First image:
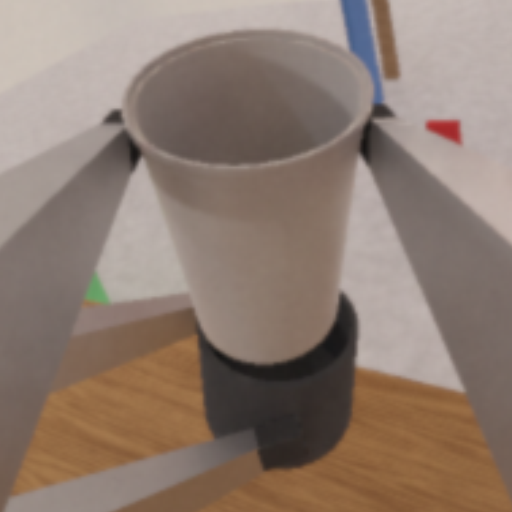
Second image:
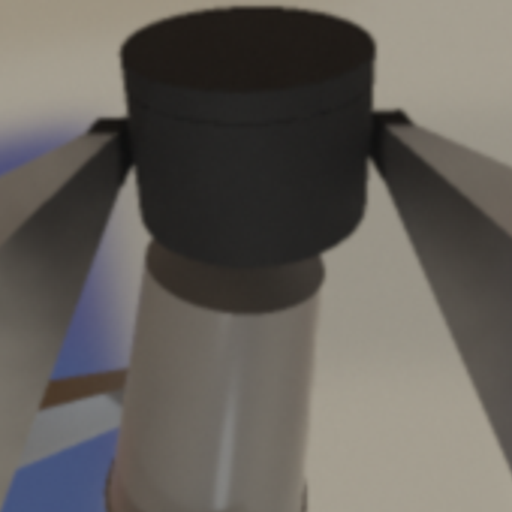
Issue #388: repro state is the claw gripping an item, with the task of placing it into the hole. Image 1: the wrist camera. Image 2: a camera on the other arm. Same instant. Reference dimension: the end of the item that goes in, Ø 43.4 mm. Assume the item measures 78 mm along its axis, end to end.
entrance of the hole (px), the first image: [277, 320]
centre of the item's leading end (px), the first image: [267, 299]
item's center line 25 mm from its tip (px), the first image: [261, 244]
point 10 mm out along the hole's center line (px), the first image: [277, 297]
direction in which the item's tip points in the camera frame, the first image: [0.06, 0.79, 0.61]
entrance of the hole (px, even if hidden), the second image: [253, 197]
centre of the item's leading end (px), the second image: [236, 258]
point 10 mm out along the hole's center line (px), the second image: [254, 232]
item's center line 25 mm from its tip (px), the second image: [225, 341]
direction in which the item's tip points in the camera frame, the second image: [0.13, -0.91, -0.39]
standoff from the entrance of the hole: 14.2 mm
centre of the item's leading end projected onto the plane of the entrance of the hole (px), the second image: [233, 209]
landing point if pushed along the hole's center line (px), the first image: [267, 333]
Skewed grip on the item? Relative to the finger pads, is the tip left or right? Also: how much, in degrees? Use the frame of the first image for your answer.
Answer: 3° right
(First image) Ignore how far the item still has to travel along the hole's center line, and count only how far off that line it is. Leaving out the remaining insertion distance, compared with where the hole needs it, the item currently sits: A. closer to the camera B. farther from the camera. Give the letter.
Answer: A
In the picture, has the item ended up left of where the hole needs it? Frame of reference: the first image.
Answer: Yes
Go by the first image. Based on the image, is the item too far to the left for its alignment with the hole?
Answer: Yes
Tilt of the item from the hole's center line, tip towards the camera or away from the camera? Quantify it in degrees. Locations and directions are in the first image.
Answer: 9° away
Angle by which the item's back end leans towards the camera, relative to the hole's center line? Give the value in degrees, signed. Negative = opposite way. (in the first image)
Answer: 9
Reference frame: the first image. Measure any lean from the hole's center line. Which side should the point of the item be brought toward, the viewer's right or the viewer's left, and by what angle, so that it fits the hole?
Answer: The viewer's left, 3°
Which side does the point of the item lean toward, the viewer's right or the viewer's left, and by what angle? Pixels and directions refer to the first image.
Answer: The viewer's right, 3°
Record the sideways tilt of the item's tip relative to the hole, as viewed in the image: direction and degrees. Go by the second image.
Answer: Right, 8°
